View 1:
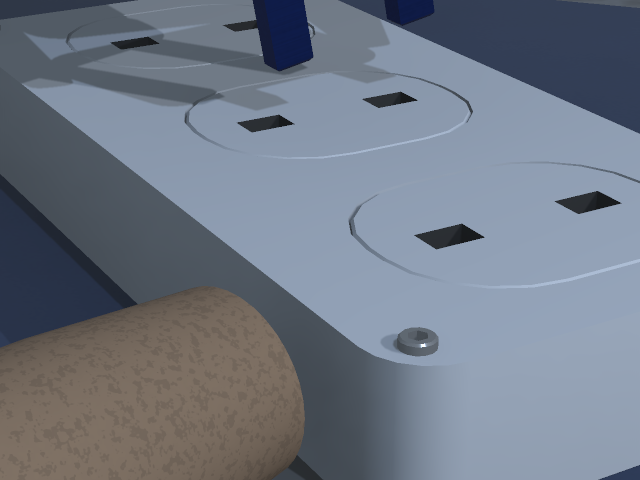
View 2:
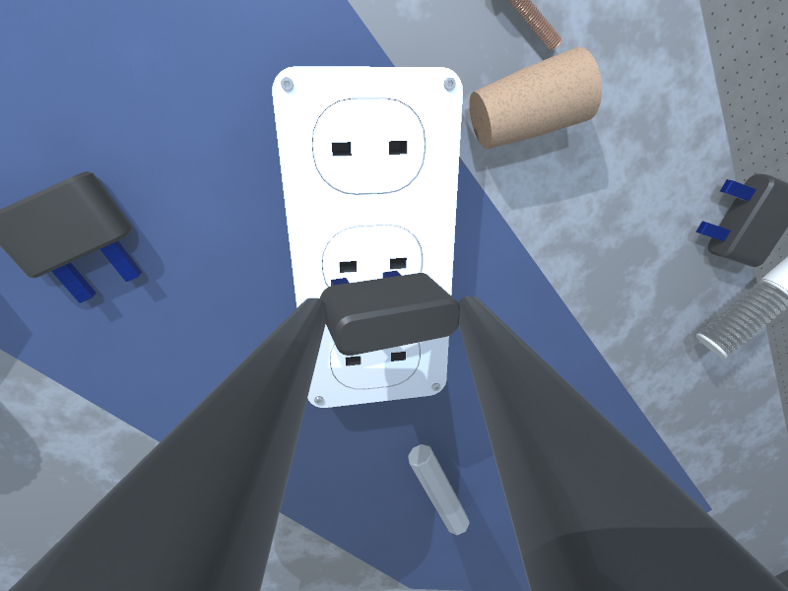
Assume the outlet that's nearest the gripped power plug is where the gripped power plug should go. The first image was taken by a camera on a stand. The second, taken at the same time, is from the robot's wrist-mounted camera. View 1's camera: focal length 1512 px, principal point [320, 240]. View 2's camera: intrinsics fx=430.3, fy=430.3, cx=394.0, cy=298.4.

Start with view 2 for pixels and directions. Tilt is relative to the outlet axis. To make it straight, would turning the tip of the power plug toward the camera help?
No
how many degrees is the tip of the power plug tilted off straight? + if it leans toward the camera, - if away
+3°
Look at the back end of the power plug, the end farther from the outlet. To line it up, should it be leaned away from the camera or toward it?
Toward it
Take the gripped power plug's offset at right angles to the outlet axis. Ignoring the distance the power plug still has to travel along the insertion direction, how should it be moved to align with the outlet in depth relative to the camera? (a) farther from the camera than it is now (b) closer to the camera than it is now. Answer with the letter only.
b
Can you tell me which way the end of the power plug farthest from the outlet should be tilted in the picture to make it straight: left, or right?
Left
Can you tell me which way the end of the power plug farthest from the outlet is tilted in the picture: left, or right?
Right
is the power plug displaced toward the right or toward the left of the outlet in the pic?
toward the left
